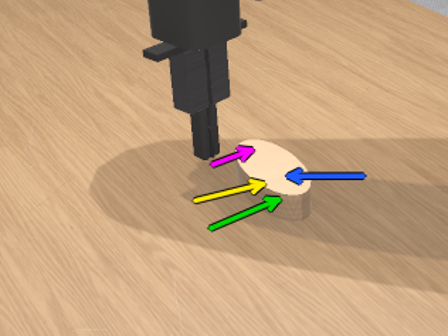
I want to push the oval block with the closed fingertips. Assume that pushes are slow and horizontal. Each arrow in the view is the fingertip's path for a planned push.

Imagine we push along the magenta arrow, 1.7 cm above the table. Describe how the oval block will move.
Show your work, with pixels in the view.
The push goes from (212, 164) to (251, 150).
In the view, it goes mostly right.
The center of mass is at (272, 178). Projected to the push's height, it's at (272, 170).
The push's line passes above the center of mass.
Pushing right, above the center of mass, turns it clockwise.
Answer: It slides, and turns clockwise by about 25° (seen from above).
